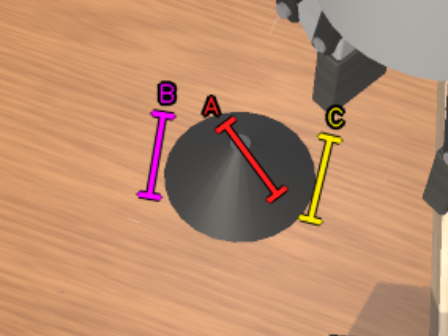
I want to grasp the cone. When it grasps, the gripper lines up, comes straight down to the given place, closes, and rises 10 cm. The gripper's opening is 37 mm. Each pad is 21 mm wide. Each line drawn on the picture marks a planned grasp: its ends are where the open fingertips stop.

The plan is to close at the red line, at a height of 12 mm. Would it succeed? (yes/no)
no
